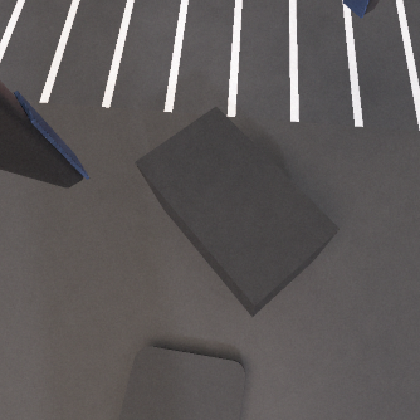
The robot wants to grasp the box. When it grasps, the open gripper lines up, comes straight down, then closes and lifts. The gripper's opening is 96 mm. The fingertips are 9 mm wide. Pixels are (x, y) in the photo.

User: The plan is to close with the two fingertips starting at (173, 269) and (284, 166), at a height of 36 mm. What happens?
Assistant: It's held firmly, and lifts cleanly.
